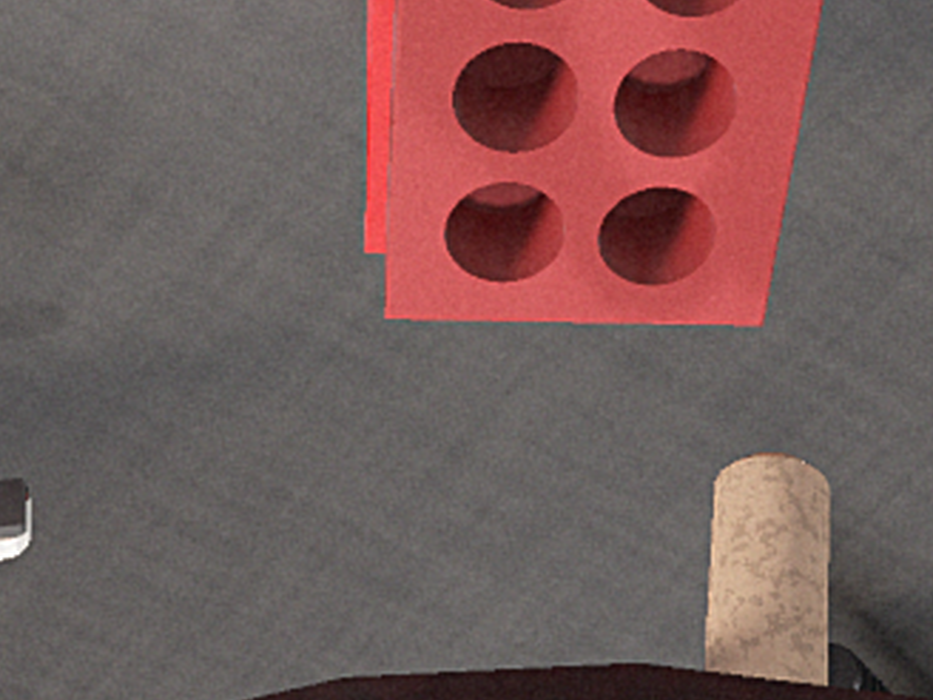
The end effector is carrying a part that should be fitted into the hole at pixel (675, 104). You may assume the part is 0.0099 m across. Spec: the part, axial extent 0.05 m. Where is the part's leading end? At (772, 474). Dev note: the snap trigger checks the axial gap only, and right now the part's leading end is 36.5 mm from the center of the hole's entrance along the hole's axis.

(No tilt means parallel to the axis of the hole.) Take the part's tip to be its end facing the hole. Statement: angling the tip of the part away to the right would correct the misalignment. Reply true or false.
false
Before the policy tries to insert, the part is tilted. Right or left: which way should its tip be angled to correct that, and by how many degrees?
Left, 14 degrees
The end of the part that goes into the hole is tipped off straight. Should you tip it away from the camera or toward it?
away
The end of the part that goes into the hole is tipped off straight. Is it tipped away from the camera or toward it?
toward
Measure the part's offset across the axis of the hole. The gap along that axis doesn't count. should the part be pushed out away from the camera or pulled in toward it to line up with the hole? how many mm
pulled in toward the camera, 17 mm
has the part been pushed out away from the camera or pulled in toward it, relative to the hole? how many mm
pushed out away from the camera, 17 mm
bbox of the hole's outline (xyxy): [613, 49, 737, 157]
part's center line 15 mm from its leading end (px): (767, 625)
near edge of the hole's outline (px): (661, 51)
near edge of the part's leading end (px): (764, 452)
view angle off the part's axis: 55°
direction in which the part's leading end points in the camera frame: [0.08, -0.75, 0.65]
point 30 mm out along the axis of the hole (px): (723, 281)
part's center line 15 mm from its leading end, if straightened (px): (805, 598)
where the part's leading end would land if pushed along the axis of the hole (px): (709, 240)
